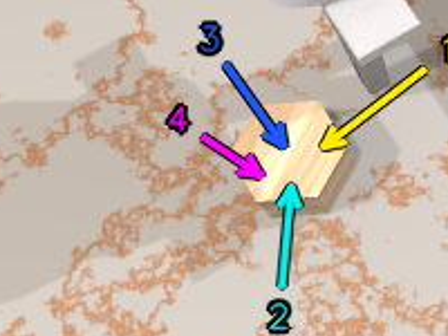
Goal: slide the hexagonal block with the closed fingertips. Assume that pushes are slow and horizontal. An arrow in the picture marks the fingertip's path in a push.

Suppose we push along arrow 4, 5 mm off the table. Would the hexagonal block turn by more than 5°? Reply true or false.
true
